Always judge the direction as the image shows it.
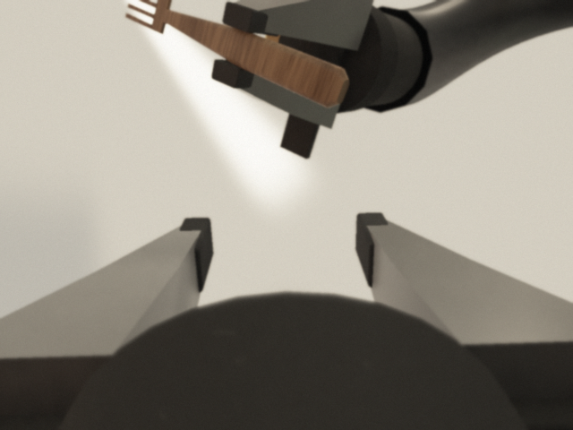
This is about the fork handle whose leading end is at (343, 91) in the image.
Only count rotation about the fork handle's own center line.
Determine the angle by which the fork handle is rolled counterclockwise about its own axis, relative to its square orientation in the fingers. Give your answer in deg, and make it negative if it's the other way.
-6
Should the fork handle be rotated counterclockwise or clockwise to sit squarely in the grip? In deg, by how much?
6° counterclockwise
